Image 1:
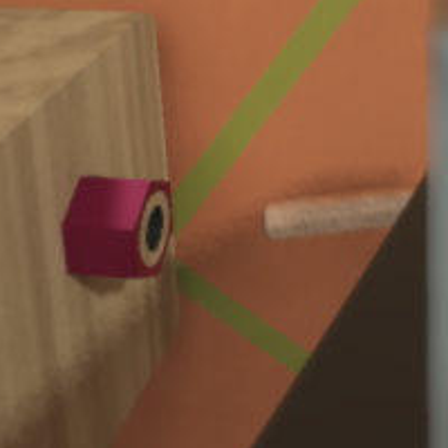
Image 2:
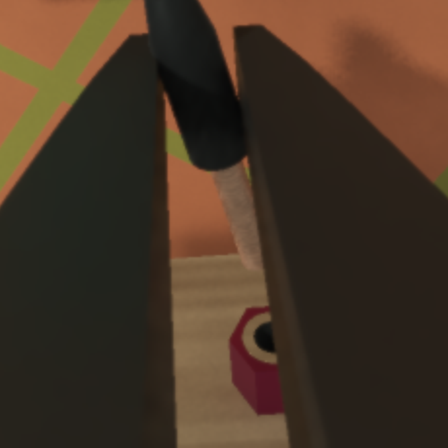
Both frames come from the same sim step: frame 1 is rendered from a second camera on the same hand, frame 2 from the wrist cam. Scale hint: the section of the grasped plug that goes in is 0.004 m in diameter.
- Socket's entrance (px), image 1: (154, 228)
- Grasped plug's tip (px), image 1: (267, 222)
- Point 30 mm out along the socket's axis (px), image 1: (443, 248)
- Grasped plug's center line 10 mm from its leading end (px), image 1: (360, 210)
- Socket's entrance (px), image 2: (272, 337)
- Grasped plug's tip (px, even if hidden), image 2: (259, 261)
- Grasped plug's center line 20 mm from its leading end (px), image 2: (215, 134)
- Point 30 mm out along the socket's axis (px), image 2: (260, 145)
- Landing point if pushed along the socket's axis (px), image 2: (263, 330)
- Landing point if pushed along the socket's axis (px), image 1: (157, 214)
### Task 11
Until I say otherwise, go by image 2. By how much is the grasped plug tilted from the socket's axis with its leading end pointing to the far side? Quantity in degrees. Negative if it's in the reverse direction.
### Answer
1
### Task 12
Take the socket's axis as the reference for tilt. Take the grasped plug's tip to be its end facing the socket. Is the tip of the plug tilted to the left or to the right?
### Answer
The tip is tilted to the right.
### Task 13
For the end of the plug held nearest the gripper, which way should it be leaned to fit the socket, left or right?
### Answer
right
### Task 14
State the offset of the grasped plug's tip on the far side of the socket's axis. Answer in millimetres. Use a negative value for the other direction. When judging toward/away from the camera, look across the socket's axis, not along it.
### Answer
1.0
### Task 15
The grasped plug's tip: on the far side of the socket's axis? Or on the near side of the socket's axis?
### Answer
Far side
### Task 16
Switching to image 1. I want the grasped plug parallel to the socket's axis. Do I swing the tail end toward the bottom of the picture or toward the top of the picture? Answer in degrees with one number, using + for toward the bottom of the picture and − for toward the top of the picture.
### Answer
10
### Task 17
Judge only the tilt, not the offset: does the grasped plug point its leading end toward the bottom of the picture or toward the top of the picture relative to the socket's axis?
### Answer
Down
